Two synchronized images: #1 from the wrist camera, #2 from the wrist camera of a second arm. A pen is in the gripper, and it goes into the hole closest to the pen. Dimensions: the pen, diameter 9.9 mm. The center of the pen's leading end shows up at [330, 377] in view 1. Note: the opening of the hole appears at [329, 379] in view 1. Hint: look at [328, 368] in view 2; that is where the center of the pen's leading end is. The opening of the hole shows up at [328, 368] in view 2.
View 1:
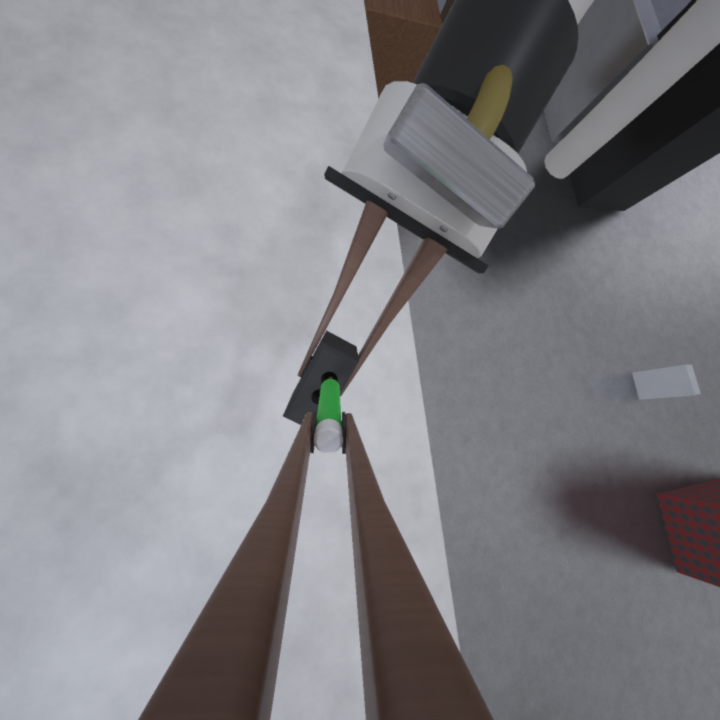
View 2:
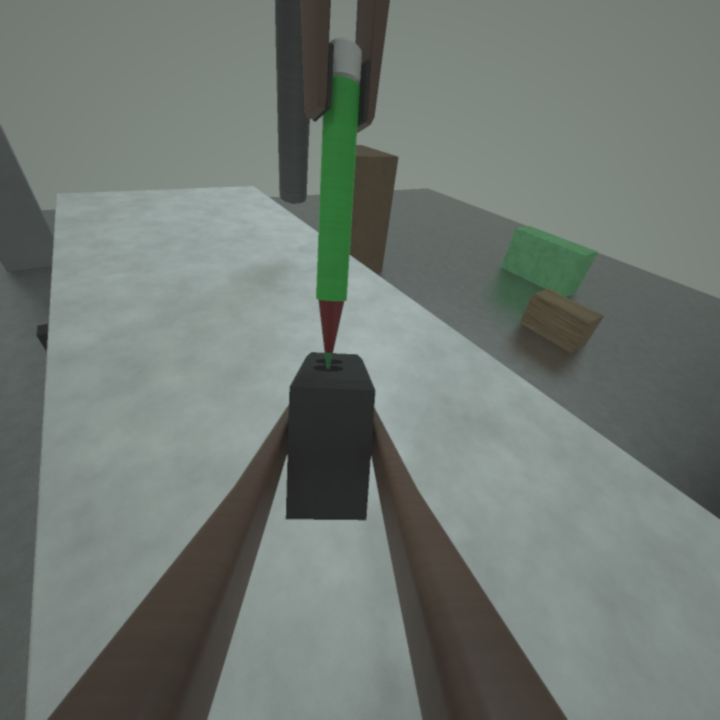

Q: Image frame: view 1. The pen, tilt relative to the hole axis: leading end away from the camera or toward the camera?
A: Away
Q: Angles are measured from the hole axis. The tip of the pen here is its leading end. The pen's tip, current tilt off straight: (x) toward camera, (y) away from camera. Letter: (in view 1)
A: y
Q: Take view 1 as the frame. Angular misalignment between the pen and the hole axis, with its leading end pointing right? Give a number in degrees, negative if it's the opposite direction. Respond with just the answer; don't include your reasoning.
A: -1
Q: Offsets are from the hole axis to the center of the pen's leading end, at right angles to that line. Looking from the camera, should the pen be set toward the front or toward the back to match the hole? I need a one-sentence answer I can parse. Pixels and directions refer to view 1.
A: It should be set toward the back.
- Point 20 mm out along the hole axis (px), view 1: [327, 391]
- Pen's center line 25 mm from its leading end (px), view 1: [330, 389]
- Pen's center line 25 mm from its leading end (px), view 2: [331, 293]
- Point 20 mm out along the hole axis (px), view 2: [331, 309]
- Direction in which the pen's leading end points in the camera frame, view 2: [-0.07, 0.97, 0.24]
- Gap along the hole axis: 0.2 mm
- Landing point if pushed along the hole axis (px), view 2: [328, 369]
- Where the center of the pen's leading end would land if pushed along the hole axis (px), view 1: [330, 377]
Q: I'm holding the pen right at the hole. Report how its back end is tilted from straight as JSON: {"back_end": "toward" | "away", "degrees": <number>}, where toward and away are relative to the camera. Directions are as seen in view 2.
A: {"back_end": "toward", "degrees": 5}
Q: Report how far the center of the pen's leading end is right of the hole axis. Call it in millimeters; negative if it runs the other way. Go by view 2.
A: -0.1
